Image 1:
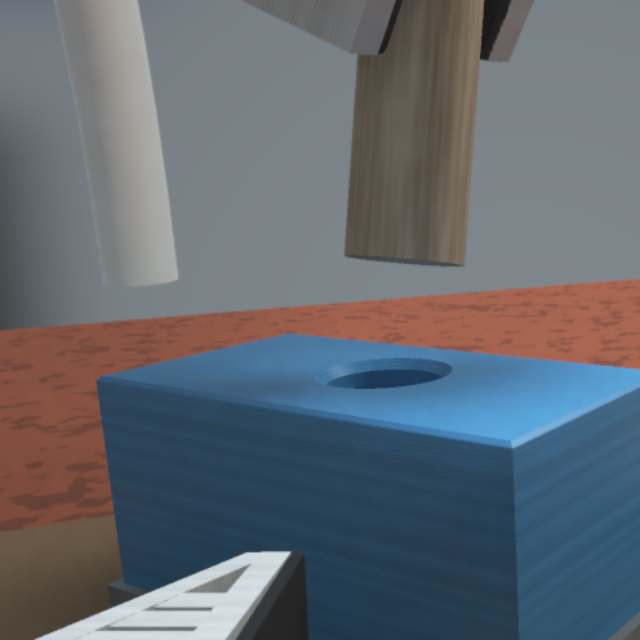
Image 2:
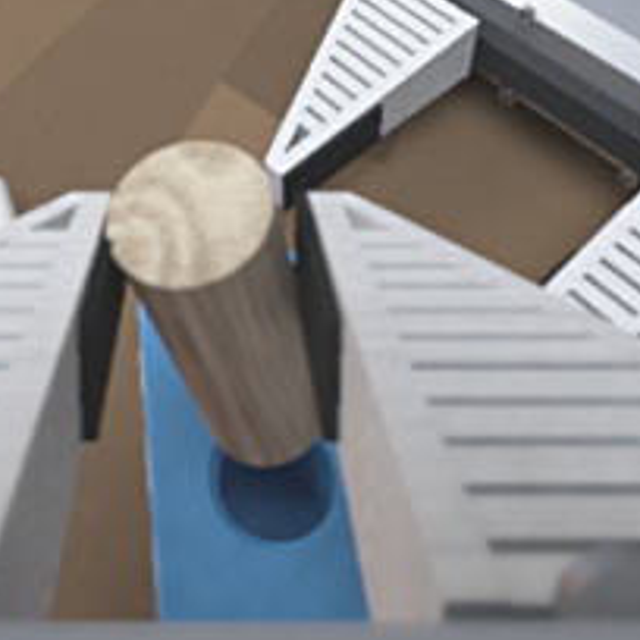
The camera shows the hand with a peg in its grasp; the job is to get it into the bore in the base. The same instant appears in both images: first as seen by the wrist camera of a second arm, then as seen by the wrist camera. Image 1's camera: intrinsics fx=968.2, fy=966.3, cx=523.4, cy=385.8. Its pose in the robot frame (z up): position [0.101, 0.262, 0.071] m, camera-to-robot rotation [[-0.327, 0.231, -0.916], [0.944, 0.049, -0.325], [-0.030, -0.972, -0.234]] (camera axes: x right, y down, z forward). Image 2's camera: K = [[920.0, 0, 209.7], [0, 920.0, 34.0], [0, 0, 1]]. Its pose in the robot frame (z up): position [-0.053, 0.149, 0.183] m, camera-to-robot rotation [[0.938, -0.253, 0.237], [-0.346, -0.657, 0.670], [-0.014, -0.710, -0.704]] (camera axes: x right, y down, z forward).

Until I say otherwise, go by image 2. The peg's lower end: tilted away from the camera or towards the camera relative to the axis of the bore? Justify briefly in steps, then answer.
Lower end at (266,400)
30 mm back along its center line: (224,296)
If it were straight, that would be at (274,289)
The difference has a component of 10.3 px towards the camera
At about 7.76 px/mm, that's 10.3 / 7.76 = 1.3 mm
Its top leans asin(1.3 / 30) = 2° that way, so its lower end points away from the camera
=> away

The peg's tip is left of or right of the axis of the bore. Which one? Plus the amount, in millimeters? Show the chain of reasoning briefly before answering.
Lower end at (266,400), bore at (277,474)
Gap along the axis ≈ 16.8 mm
Pushed straight in, it lands at (263,448)
Its miss has a component of 16.2 px left
Scale that way ≈ 6.68 px/mm
Offset = 16.2 / 6.68 = 2.4 mm
=> 2.4 mm left

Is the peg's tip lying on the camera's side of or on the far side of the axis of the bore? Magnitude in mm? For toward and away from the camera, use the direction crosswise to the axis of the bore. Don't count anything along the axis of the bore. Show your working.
Image 2: lower end at (266,400), bore at (277,474)
Image 1: lower end at (404,261), bore at (384,372)
Let g be the gap along the axis, d the offset away from image 2's camera, and s the offset to the right in image 2
s ≈ -2.4 mm
In image 2 it looks 9.1 mm out along the axis: 0.34 g + 0.94 d + 0.02 s = 9.1
In image 1 it looks 16.1 mm out along the axis: 0.98 g - 0.18 d - 0.12 s = 16.1
Solving: g = 16.8 mm, d = 3.7 mm
=> 3.7 mm to the far side

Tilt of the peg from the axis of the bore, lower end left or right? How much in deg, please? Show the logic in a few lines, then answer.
Lower end at (266,400)
30 mm back along its center line: (224,296)
If it were straight, that would be at (274,289)
The difference has a component of 49.1 px left
At about 8.61 px/mm, that's 49.1 / 8.61 = 5.7 mm
Its top leans asin(5.7 / 30) = 11° that way, so its lower end points right
=> 11 deg right
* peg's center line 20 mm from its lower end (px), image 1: (414,122)
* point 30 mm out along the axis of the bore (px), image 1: (370,169)
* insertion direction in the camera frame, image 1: [0.03, 0.97, 0.23]
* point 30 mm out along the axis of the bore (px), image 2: (286,385)
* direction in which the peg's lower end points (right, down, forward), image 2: [0.21, 0.68, 0.70]
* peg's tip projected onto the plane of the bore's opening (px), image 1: (411,373)

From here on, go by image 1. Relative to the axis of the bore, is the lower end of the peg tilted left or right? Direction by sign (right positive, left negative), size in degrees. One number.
-7
